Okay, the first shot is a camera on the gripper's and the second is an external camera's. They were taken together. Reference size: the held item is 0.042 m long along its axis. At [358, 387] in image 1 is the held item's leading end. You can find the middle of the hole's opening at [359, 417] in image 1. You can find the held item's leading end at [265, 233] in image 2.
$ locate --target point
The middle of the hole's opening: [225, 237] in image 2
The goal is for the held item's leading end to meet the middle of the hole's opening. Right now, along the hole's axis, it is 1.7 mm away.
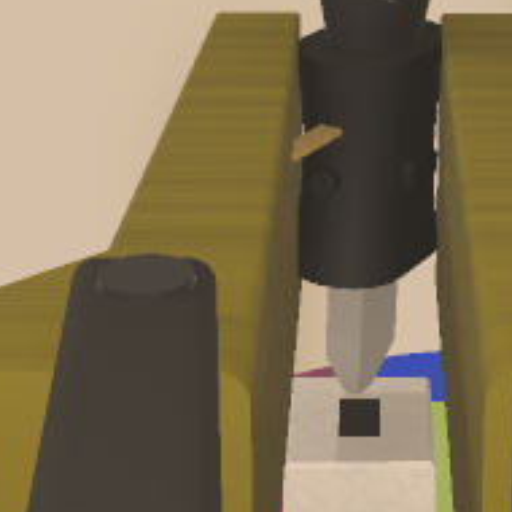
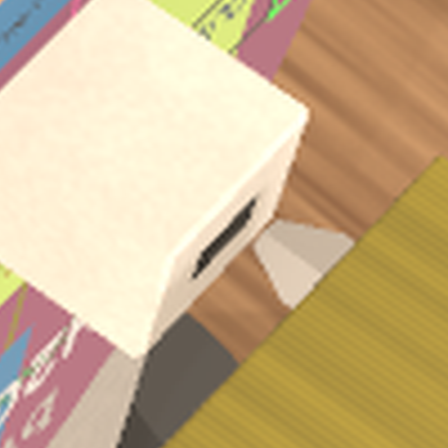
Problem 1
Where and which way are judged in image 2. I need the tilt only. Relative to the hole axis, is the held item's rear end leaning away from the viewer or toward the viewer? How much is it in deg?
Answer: 2 deg away
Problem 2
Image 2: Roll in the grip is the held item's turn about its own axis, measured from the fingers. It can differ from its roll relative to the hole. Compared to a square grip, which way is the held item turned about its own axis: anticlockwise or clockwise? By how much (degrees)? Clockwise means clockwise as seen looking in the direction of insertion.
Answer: 28 deg clockwise
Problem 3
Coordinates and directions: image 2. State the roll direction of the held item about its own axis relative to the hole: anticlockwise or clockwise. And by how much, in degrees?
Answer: 28 deg clockwise
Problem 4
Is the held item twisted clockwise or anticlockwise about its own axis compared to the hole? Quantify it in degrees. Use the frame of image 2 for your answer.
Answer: 28 deg clockwise
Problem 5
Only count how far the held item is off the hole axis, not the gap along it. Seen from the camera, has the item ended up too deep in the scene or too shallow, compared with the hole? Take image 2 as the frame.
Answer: Too deep
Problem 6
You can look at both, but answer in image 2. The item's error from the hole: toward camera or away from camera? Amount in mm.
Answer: Away from camera, 1 mm.
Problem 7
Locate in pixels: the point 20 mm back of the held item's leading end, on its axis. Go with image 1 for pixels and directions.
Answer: [369, 150]
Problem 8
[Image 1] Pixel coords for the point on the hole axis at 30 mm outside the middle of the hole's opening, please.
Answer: [361, 52]
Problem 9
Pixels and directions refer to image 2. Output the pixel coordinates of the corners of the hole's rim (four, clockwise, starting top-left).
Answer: [259, 191], [249, 221], [190, 283], [200, 253]
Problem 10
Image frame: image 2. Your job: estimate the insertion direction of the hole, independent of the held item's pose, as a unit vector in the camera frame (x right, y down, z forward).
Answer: [-0.76, -0.56, 0.33]
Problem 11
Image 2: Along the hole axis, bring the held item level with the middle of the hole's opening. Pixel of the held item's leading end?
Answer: [243, 217]
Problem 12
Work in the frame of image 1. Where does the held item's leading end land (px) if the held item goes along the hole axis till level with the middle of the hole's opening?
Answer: [358, 406]
